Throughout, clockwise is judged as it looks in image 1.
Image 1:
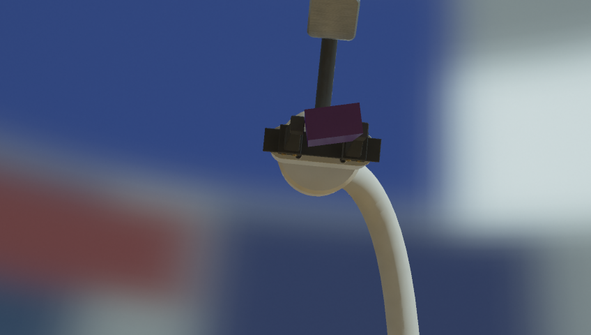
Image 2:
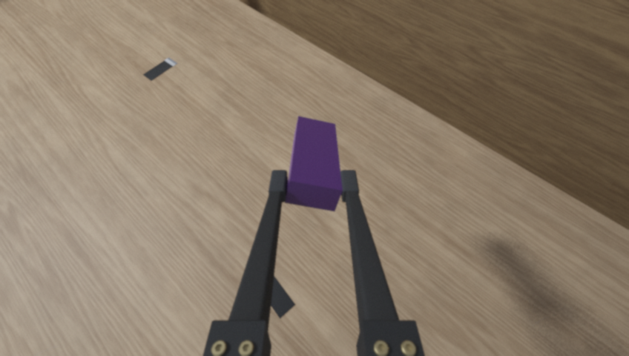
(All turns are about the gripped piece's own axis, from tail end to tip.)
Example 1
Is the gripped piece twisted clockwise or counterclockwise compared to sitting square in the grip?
Counterclockwise

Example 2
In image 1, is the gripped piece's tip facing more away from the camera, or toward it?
Toward

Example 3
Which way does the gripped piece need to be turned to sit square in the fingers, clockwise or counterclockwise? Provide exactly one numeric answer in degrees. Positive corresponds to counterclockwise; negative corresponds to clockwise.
-13
